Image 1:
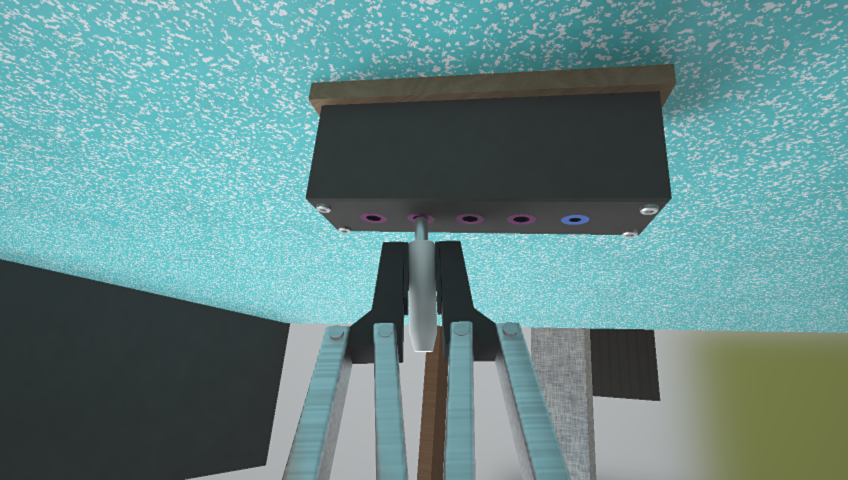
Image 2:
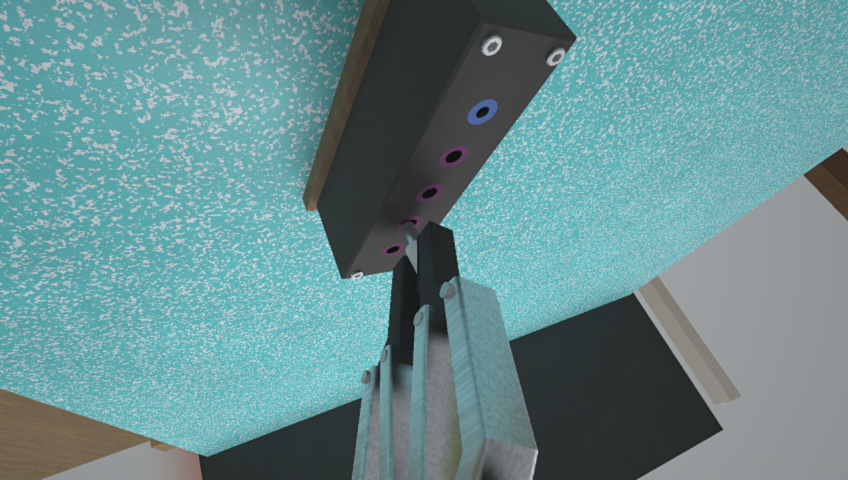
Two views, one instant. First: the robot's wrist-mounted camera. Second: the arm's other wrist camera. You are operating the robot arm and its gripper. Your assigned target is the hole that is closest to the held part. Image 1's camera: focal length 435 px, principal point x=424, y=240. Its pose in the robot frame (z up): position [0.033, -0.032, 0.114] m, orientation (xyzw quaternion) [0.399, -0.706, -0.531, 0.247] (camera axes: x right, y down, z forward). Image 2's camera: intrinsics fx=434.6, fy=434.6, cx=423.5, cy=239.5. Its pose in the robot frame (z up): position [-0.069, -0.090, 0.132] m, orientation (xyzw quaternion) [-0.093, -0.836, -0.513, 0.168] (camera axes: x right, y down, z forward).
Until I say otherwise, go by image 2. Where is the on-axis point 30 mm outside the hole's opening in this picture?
x=438, y=288
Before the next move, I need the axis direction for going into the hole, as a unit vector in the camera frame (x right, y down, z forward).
[-0.38, -0.83, 0.42]
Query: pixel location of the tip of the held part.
x=405, y=224
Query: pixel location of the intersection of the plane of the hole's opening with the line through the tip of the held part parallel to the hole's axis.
x=405, y=223
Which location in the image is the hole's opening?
x=409, y=223
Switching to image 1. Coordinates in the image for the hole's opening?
x=420, y=218
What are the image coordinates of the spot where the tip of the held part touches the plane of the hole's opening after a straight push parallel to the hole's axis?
x=421, y=216
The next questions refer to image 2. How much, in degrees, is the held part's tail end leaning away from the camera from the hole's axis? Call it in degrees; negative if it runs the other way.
-4
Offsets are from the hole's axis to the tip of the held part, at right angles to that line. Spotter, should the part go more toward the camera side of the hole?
No
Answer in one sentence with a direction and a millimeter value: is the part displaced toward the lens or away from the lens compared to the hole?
It is displaced 1.8 mm toward the lens.
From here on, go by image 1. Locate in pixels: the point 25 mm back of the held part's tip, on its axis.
x=422, y=279
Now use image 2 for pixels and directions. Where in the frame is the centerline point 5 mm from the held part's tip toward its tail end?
x=411, y=234
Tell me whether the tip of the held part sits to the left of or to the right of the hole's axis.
left
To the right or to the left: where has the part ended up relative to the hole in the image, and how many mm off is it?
To the left, 1.6 mm
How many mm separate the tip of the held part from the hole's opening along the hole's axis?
0.5 mm
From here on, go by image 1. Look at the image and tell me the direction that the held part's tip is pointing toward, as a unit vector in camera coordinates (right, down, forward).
[-0.02, -0.95, 0.32]
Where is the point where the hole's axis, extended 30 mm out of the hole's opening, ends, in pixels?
x=414, y=291
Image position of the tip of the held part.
x=421, y=217
